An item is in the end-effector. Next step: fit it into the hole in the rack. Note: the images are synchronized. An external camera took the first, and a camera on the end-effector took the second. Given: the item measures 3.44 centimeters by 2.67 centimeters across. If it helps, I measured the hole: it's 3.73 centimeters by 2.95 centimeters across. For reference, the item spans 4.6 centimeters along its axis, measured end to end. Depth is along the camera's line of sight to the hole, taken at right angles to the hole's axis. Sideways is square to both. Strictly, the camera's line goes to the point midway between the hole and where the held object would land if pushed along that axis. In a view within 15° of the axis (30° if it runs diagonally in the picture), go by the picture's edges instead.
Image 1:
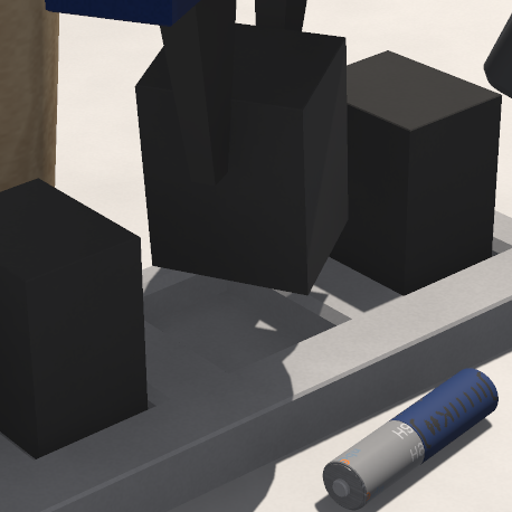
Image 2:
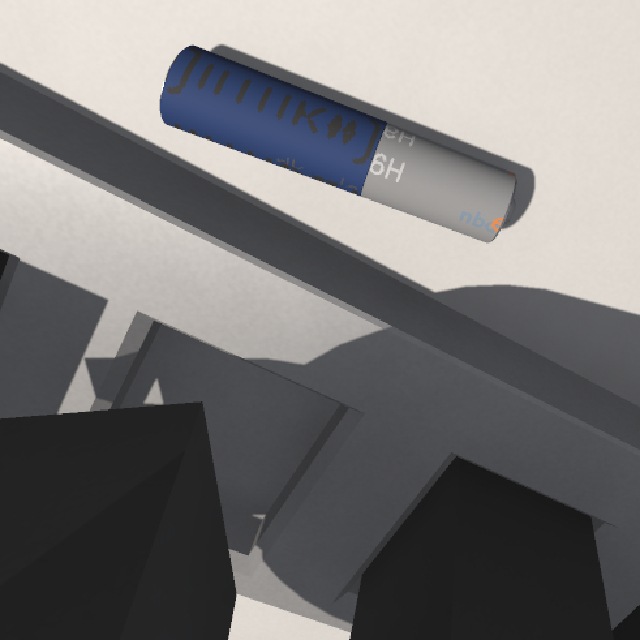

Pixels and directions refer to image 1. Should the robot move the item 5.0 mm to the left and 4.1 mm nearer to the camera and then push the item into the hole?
Not yet. Swing the item's tail end 2° to the right and 10° further from the camera, pivoting on its leading end. Twist it 30° clockwise, as seen from its tail end. Then make that move, and guide it straight in.
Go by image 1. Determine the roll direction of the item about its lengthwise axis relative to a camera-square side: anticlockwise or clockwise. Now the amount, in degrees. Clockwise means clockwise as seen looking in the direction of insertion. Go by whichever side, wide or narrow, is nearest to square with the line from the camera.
22° clockwise
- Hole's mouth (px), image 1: (227, 308)
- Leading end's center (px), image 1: (250, 243)
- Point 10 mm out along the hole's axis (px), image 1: (227, 267)
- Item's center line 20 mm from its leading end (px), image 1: (246, 167)
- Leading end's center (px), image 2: (109, 518)
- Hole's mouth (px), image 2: (200, 460)
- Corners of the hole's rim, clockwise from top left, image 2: (146, 328), (346, 416), (244, 566), (61, 501)
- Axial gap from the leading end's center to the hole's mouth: 13.5 mm
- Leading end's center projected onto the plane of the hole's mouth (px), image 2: (158, 443)
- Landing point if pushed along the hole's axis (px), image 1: (251, 298)
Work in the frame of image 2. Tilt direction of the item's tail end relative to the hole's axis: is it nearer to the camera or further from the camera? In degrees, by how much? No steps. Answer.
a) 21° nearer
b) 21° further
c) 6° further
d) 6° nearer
d
